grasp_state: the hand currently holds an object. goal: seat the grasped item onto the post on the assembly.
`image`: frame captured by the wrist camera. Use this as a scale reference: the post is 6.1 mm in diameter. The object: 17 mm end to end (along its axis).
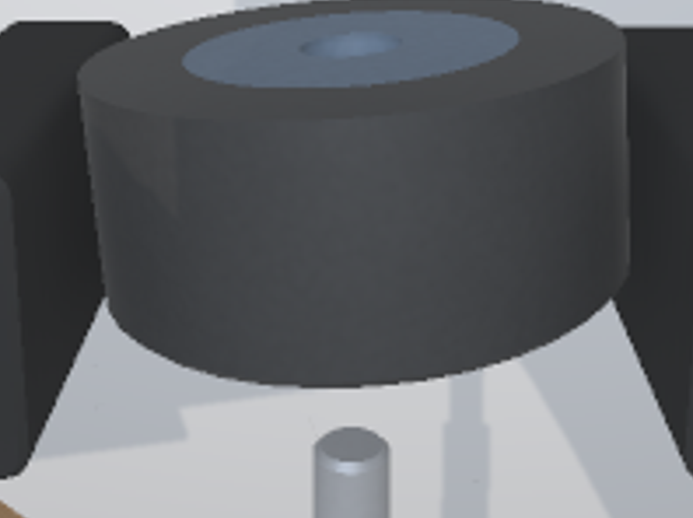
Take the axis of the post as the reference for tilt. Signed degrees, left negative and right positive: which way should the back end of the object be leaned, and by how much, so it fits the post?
+5°
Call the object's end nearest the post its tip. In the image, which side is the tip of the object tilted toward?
Right
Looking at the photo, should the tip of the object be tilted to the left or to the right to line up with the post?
To the left.
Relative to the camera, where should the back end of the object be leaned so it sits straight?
Toward the camera
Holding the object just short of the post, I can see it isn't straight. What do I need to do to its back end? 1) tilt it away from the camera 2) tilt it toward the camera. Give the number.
2
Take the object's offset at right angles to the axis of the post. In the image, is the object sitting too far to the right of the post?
Yes
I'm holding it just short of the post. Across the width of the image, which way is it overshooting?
To the right.
